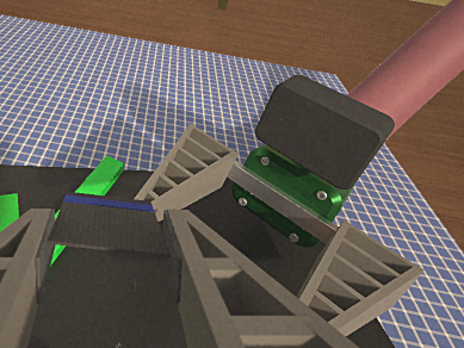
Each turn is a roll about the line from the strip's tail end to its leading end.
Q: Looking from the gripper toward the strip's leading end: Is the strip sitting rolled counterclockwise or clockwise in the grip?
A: clockwise
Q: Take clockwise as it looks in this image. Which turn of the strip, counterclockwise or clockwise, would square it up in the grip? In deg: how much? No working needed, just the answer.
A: counterclockwise, 6.6 degrees
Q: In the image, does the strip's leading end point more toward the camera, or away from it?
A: away
